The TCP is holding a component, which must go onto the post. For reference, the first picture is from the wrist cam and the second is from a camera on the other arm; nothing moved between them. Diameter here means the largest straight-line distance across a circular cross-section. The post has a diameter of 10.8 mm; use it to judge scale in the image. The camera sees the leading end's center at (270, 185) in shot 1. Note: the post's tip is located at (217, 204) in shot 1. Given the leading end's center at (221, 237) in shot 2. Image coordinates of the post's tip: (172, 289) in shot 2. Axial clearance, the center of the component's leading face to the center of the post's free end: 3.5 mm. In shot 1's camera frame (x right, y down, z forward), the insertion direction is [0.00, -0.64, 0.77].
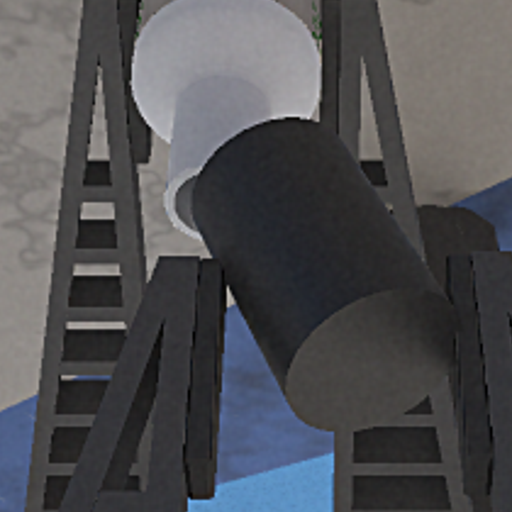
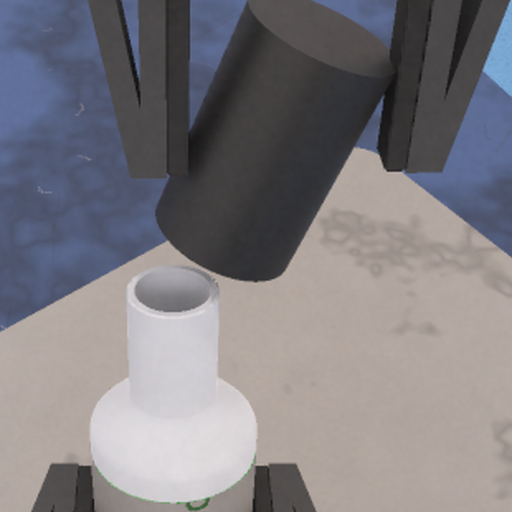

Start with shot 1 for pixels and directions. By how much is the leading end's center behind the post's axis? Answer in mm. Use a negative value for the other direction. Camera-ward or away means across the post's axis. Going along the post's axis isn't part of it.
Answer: -5.8
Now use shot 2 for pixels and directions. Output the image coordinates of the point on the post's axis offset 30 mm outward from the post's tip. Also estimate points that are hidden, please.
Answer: (172, 31)
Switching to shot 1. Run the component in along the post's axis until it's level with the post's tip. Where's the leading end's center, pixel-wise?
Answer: (271, 163)
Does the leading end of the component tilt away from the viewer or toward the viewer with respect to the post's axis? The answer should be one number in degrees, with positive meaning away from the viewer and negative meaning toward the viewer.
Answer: 2
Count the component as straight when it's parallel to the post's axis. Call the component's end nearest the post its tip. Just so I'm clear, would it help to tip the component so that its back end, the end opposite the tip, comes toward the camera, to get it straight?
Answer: No
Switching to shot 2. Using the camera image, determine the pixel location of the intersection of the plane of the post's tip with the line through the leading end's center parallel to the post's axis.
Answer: (220, 263)
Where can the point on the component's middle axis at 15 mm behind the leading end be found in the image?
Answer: (277, 125)
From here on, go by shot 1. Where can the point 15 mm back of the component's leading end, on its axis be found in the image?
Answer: (328, 282)
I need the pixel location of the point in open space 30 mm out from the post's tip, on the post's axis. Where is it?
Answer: (200, 426)
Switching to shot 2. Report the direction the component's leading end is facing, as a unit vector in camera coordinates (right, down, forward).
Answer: [-0.35, 0.70, 0.63]
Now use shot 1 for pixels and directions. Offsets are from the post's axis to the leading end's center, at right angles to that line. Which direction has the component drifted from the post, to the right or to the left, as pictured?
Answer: It has drifted to the right.
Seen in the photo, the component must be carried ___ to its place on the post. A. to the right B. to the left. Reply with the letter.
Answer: B
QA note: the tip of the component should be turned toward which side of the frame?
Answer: Right
